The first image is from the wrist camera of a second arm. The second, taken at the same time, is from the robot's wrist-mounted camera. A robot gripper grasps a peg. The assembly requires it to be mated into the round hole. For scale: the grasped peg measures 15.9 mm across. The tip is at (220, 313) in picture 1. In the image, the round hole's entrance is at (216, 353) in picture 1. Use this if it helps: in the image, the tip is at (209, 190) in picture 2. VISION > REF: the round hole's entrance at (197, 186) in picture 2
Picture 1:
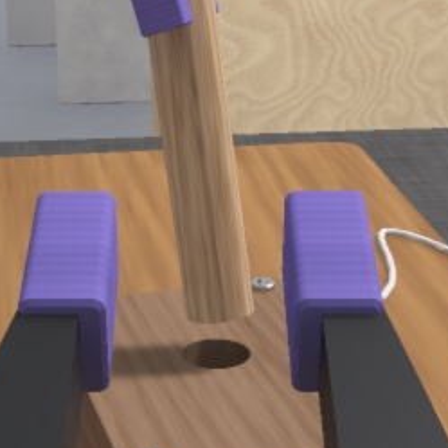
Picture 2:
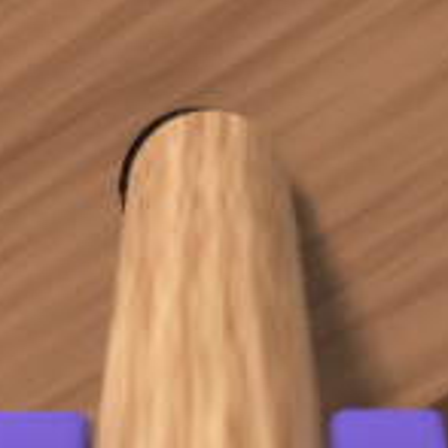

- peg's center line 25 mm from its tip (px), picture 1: (206, 208)
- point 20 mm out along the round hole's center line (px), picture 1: (216, 275)
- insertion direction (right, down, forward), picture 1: [0.01, 0.92, 0.38]
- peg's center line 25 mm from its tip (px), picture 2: (209, 272)
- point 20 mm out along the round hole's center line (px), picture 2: (219, 212)
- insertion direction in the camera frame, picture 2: [-0.08, -0.28, 0.96]
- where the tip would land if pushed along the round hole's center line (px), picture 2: (197, 177)
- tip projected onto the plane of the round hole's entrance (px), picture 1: (220, 354)
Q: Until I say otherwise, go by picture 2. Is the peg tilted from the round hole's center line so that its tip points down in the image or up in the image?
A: up
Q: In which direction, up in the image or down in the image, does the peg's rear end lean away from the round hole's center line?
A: down
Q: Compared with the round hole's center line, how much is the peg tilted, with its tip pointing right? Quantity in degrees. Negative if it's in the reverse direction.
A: 6
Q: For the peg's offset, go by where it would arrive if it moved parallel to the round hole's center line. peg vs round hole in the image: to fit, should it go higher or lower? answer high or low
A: low
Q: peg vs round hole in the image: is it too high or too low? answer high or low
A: high
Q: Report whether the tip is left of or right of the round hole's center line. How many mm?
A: 0.0 mm
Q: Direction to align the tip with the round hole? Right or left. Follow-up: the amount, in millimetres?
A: 0.0 mm
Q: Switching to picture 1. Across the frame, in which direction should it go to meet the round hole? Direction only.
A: left
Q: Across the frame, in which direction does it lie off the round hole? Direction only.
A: right
